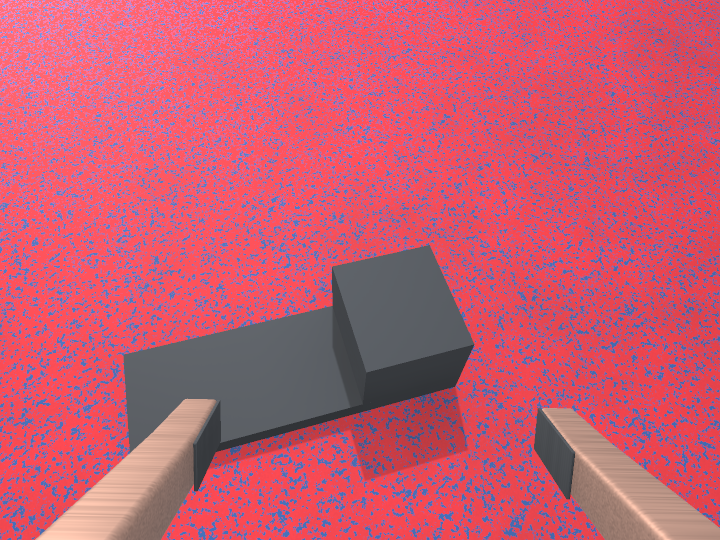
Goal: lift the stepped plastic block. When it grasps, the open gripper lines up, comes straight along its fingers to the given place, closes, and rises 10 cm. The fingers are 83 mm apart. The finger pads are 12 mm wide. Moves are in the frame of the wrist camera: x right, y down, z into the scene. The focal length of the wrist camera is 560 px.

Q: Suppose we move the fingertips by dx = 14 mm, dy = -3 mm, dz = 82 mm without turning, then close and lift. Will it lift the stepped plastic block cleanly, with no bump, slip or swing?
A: Yes

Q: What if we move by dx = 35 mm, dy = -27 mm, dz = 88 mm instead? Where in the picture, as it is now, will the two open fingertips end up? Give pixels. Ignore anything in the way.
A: (357, 300) and (553, 306)

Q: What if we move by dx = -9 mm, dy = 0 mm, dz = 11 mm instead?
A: (199, 410) and (492, 417)

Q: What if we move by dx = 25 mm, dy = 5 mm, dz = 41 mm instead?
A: (326, 403) and (572, 409)

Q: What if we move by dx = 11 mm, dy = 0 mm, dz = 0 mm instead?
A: (261, 420) and (576, 428)

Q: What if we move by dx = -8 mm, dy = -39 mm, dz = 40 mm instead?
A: (227, 272) and (474, 280)

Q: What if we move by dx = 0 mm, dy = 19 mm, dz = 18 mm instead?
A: (236, 468) and (516, 474)

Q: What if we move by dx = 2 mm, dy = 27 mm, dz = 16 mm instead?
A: (241, 500) and (525, 506)
